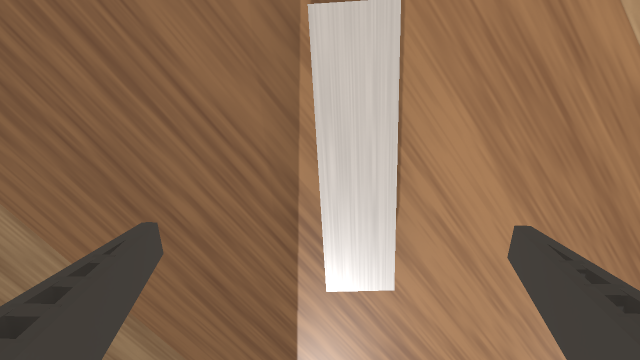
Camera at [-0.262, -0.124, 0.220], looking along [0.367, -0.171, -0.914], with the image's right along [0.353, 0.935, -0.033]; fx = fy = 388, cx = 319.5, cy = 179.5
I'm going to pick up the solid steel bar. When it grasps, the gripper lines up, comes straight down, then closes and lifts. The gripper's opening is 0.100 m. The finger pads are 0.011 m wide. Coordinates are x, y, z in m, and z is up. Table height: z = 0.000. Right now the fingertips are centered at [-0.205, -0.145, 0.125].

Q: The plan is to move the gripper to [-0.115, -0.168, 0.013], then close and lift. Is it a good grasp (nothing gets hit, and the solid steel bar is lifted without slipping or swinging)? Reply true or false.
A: false

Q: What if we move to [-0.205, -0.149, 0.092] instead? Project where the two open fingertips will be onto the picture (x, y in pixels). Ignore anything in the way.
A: [185, 193] and [459, 195]

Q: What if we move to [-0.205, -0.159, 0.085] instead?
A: [170, 193] and [428, 195]

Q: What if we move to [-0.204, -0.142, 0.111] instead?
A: [188, 214] and [502, 217]
